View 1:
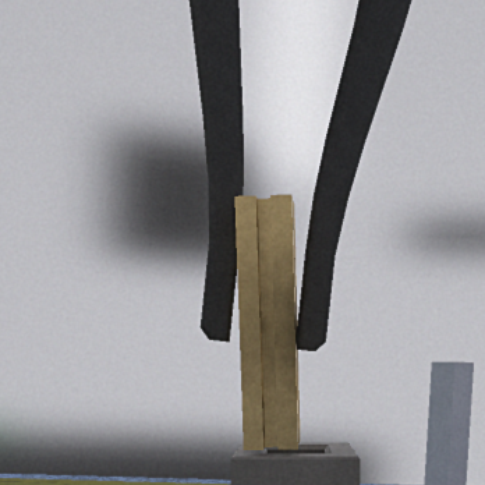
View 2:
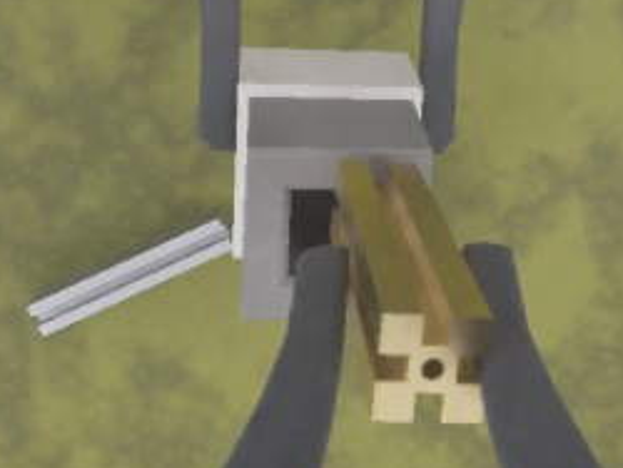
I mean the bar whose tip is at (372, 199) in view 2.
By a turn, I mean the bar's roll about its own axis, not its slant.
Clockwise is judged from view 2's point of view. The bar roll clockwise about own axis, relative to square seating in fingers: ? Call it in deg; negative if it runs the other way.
7

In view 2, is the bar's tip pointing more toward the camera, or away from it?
Away

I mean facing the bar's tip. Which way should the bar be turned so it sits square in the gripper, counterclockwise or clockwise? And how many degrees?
7 degrees clockwise
